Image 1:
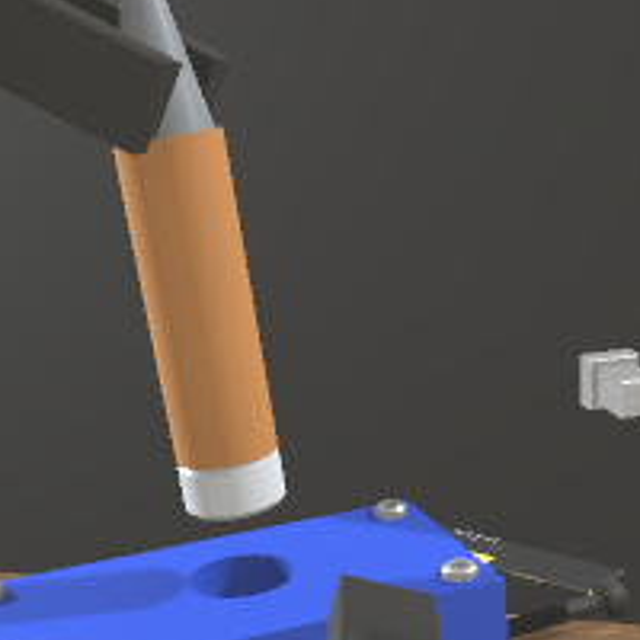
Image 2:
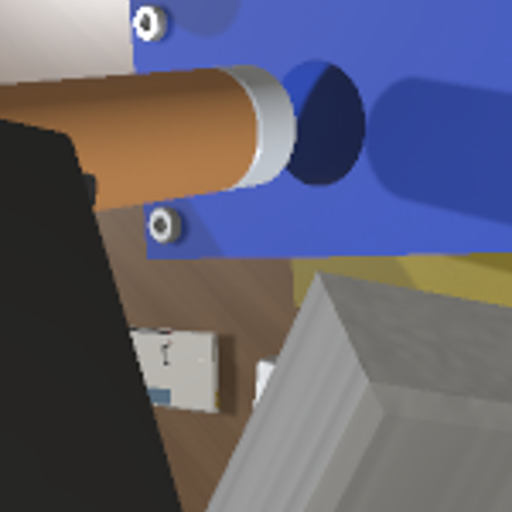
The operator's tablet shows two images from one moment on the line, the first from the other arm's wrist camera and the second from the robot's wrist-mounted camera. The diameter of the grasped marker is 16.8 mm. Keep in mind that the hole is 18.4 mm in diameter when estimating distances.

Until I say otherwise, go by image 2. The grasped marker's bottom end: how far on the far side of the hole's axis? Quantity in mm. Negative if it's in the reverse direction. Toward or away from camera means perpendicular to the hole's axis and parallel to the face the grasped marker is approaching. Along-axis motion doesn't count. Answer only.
0.7
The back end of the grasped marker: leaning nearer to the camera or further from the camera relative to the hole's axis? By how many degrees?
Nearer, 3.0°
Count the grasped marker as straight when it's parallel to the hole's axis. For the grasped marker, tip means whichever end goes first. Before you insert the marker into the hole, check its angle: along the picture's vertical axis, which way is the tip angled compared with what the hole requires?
Up
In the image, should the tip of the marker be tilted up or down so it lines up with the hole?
down
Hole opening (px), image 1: (241, 575)
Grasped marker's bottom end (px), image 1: (237, 504)
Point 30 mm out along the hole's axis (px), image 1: (220, 406)
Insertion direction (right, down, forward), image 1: [0.08, 0.93, 0.35]
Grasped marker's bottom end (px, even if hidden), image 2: (252, 124)
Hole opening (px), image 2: (316, 123)
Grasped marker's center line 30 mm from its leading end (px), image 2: (100, 143)
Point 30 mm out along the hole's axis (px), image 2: (169, 133)
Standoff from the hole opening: 13.0 mm
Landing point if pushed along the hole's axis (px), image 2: (313, 120)
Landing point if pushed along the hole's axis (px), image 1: (245, 575)
